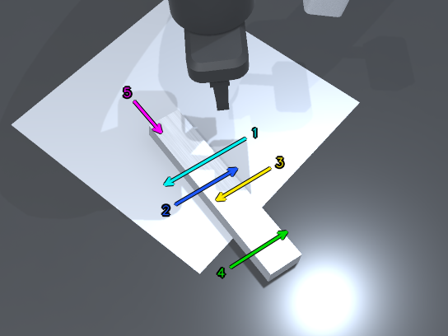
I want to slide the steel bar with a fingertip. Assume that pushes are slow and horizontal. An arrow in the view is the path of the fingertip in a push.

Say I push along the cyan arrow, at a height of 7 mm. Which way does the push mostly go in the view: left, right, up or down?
left

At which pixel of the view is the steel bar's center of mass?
[220, 190]

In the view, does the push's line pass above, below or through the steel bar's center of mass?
Above it

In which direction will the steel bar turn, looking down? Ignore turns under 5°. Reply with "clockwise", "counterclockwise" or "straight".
counterclockwise
